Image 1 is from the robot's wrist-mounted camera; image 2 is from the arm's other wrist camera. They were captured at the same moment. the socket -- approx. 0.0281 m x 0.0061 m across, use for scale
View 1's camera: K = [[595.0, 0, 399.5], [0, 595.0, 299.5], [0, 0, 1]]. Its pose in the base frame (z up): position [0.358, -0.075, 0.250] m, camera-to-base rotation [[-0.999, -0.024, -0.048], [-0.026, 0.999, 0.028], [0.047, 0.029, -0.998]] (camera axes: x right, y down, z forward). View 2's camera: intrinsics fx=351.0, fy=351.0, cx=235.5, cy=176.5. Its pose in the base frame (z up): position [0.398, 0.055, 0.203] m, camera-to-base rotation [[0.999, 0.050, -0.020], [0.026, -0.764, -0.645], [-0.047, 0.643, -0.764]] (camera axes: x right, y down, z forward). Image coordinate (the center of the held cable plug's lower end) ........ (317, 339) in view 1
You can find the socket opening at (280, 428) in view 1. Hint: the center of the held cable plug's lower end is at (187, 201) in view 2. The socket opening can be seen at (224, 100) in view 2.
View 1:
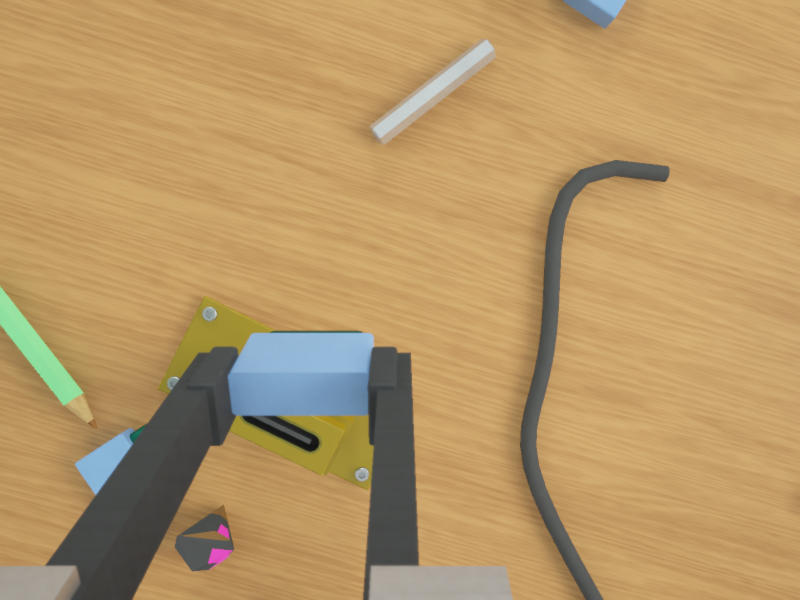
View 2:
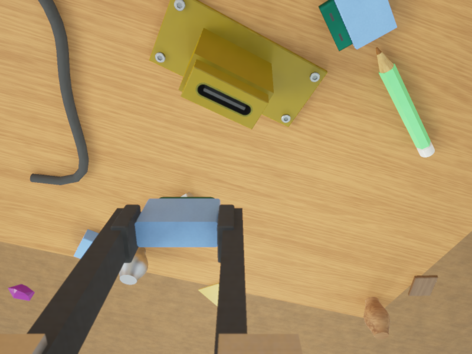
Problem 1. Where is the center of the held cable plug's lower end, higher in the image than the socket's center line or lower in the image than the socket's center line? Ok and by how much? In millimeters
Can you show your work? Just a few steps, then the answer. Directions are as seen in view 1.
Leading end at (317, 339), socket at (280, 428)
Gap along the axis ≈ 36.4 mm
Pushed straight in, it lands at (327, 328)
Its miss has a component of 99.4 px toward the top of the picture
Scale that way ≈ 2.97 px/mm
Offset = 99.4 / 2.97 = 33.5 mm
=> higher, 33.5 mm
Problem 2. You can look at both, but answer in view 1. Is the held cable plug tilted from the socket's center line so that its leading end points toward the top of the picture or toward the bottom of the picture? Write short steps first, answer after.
Leading end at (317, 339)
20 mm back along its center line: (306, 373)
If it were straight, that would be at (309, 347)
The difference has a component of 27.2 px toward the bottom of the picture
At about 4.13 px/mm, that's 27.2 / 4.13 = 6.6 mm
Its back end leans asin(6.6 / 20) = 19° that way, so its leading end points toward the top of the picture
=> up
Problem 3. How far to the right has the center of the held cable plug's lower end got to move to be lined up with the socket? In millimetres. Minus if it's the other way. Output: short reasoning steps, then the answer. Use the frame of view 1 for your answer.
Leading end at (317, 339), socket at (280, 428)
Gap along the axis ≈ 36.4 mm
Pushed straight in, it lands at (327, 328)
Its miss has a component of 46.6 px to the right
Scale that way ≈ 3.01 px/mm
Offset = 46.6 / 3.01 = 15.5 mm
=> -15.5
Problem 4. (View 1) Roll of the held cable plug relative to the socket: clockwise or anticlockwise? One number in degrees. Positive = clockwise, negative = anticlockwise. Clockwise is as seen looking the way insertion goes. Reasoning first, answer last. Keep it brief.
Across its leading end, its midline runs from (268, 339) to (366, 339)
Matched to the socket, that would run from (271, 318) to (361, 359)
So it's rolled about 27° anticlockwise
=> -27
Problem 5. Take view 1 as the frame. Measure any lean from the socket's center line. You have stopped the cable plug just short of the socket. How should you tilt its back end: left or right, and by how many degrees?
Right, 3°
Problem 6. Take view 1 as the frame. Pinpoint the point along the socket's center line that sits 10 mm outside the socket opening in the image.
(276, 436)
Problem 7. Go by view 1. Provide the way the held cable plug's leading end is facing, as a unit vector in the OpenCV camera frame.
[0.00, -0.36, 0.93]
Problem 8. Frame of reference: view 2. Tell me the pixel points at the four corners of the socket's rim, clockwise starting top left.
(200, 82), (252, 107), (247, 117), (195, 92)
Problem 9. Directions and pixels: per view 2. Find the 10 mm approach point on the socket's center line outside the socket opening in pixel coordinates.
(223, 110)
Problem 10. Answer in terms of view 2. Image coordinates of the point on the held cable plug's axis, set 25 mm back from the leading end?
(179, 228)
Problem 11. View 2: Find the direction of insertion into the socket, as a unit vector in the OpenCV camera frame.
[0.05, -0.64, 0.76]
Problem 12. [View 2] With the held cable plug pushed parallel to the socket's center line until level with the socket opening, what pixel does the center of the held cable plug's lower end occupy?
(197, 155)
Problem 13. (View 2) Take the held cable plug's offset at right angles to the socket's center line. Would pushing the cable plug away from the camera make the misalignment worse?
Yes
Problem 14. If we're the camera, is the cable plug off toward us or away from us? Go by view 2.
away from us
